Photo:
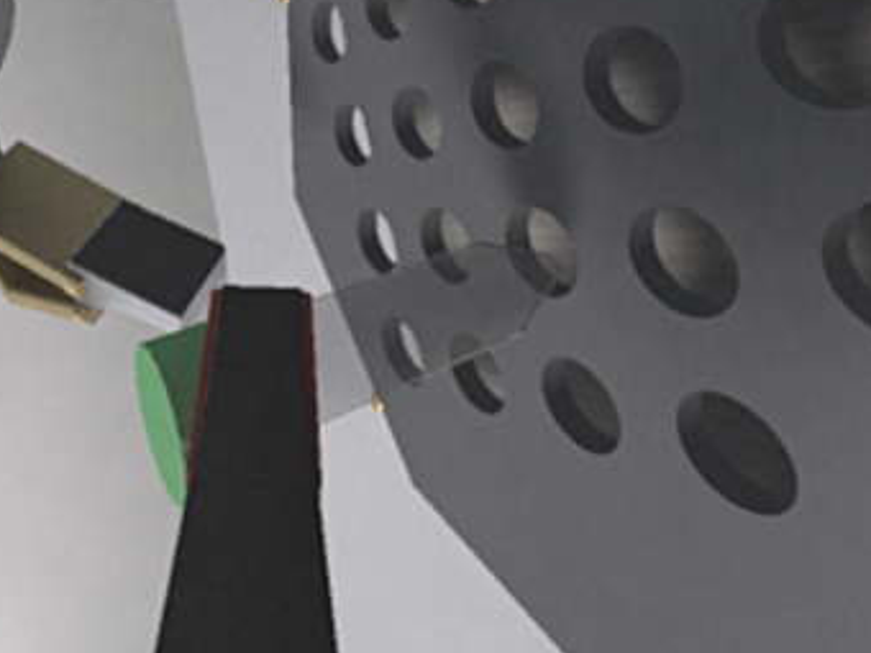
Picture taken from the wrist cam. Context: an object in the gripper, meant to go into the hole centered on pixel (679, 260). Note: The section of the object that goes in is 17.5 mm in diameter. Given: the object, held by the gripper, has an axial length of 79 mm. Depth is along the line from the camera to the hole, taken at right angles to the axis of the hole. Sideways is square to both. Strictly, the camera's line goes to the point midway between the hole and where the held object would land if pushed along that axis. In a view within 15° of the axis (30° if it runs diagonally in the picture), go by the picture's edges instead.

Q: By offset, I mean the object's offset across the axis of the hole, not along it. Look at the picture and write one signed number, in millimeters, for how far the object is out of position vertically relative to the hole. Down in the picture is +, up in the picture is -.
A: -7.3 mm
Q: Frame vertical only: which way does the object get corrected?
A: Toward the bottom
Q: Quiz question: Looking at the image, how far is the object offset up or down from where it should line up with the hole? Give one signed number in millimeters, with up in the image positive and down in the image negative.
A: +7.3 mm
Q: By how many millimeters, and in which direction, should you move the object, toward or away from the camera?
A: 23.1 mm toward the camera
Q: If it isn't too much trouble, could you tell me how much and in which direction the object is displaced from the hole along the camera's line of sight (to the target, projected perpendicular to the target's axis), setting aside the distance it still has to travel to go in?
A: 23.1 mm away from the camera
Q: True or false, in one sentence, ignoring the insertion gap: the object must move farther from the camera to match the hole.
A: False, it must not move farther from the camera.
